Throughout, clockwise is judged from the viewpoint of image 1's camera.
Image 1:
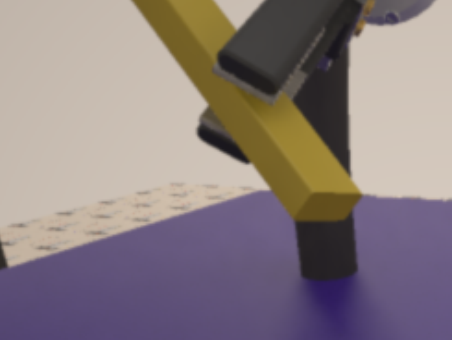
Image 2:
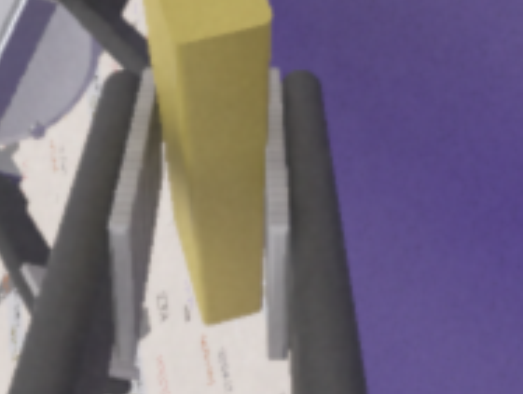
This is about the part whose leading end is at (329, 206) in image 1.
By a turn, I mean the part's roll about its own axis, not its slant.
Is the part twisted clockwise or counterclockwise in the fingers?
Clockwise

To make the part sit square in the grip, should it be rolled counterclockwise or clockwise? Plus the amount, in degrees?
16° counterclockwise
